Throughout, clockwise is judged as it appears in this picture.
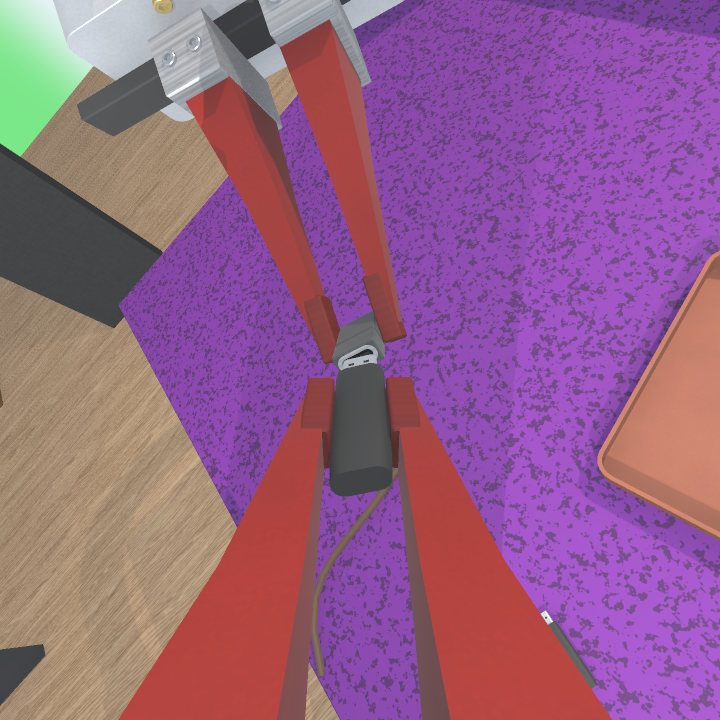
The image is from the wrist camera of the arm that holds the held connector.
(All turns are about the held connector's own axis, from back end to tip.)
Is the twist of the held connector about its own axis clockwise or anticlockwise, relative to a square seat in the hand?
anticlockwise
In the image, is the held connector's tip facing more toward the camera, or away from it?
away
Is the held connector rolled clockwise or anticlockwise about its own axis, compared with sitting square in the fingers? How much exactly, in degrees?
anticlockwise, 14°
